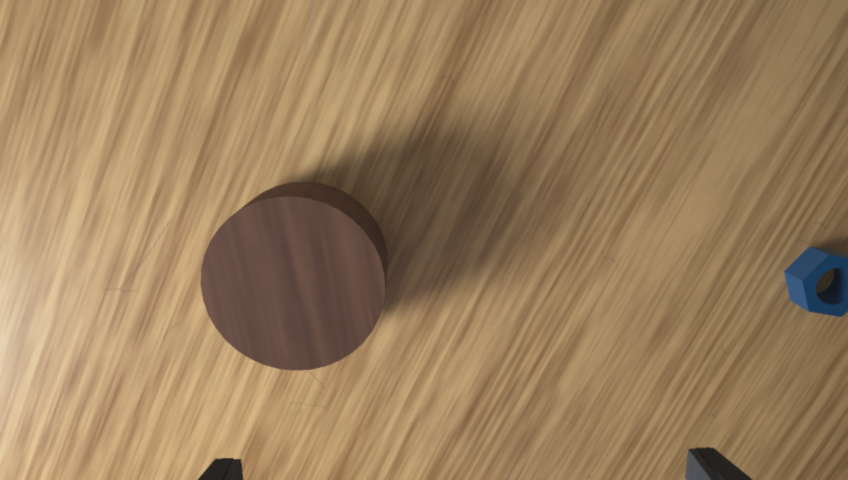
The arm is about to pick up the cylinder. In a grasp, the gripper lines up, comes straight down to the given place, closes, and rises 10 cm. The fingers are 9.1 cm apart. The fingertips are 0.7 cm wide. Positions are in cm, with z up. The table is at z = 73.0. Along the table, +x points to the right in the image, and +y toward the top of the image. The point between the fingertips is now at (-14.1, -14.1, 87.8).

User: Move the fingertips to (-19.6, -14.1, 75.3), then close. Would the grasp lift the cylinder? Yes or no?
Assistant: Yes

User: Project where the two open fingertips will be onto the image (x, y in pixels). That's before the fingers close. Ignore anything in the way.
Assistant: (182, 280) and (413, 276)

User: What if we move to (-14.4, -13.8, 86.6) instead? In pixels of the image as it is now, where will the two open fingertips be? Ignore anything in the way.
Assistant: (240, 430) and (648, 422)

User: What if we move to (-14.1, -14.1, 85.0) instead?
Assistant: (272, 403) and (638, 396)

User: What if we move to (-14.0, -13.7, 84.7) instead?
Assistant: (275, 384) and (637, 377)

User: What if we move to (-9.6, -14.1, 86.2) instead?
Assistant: (454, 427) and (844, 418)
